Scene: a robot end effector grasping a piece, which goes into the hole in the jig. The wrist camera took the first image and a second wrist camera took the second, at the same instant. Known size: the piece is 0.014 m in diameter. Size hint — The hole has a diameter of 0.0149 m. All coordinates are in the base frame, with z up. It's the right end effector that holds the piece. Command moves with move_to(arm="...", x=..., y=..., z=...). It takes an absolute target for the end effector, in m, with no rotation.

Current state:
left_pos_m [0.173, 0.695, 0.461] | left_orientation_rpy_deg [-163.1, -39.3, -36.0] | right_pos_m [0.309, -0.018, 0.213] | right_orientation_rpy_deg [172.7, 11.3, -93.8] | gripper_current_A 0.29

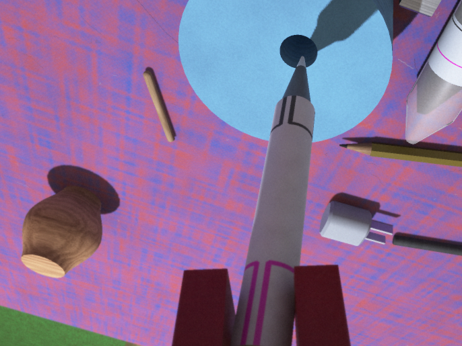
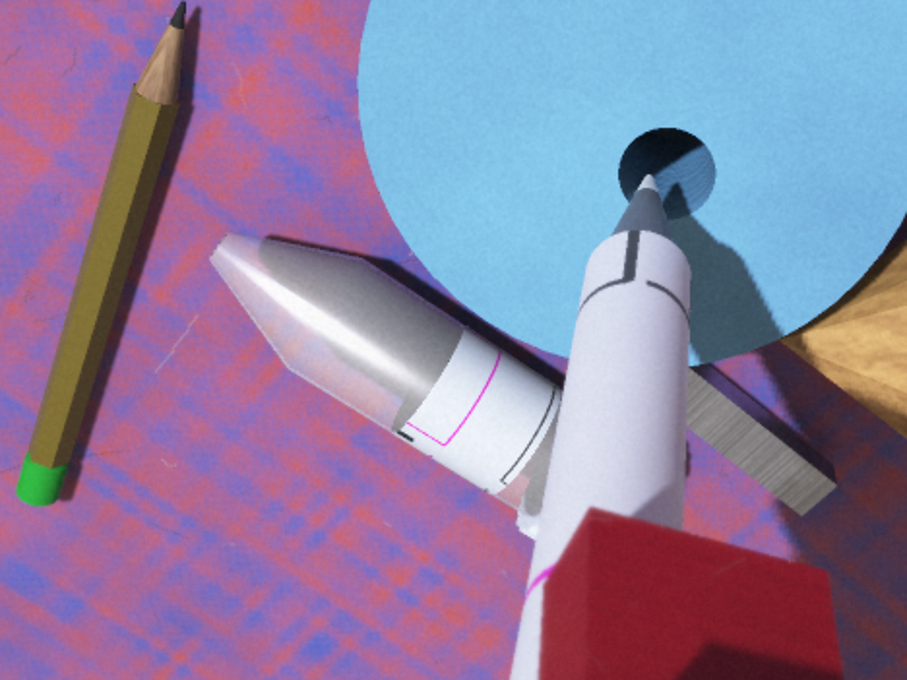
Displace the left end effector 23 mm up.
move_to(arm="left", x=0.173, y=0.695, z=0.484)
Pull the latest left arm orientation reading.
[-163.1, -39.3, -36.0]
